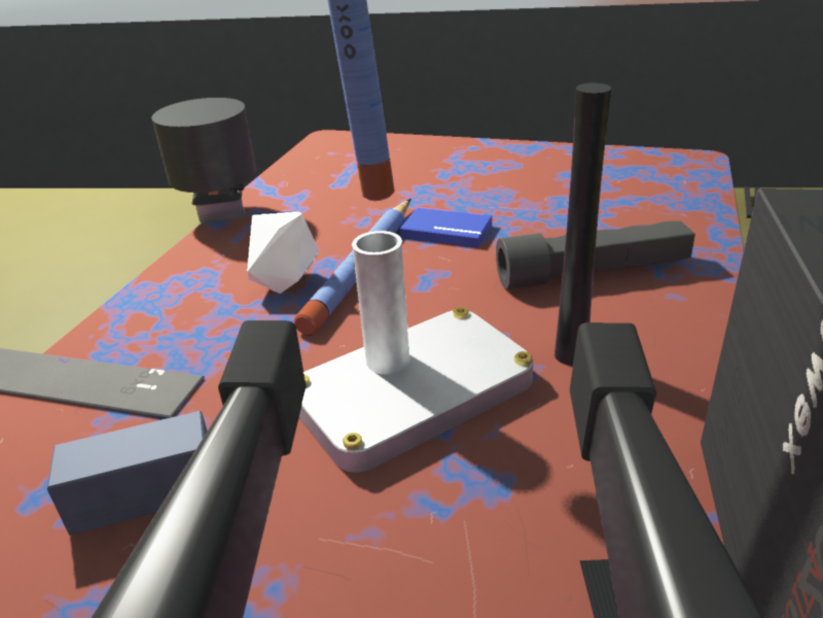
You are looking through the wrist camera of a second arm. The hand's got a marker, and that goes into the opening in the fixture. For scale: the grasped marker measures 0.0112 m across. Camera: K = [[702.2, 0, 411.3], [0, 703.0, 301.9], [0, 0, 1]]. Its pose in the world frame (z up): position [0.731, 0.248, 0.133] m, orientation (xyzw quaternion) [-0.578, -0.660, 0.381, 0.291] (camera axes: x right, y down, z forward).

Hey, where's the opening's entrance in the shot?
(377, 242)

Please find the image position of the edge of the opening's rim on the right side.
(397, 240)

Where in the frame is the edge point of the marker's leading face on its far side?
(378, 189)

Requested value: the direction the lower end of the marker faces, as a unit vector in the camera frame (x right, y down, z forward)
[0.12, 0.82, 0.56]

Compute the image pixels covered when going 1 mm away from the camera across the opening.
1.3

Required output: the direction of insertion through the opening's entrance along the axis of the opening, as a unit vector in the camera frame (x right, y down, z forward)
[0.06, 0.84, 0.54]

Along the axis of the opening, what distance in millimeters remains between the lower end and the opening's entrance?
18 mm

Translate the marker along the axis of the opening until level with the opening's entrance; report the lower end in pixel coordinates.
(382, 241)

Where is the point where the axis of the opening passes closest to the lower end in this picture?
(372, 195)

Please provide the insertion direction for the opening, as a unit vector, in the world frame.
[0.00, 0.00, -1.00]

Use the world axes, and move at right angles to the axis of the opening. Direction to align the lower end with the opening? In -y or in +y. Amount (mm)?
-y, 2 mm

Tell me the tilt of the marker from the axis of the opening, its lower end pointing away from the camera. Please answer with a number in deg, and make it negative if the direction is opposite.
1.3

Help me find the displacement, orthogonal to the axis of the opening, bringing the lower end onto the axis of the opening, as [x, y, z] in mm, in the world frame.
[0.7, -2.0, 0.0]

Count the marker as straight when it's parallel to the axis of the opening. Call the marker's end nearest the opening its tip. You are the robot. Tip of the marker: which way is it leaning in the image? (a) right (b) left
a

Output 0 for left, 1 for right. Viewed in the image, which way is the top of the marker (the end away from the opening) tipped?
0
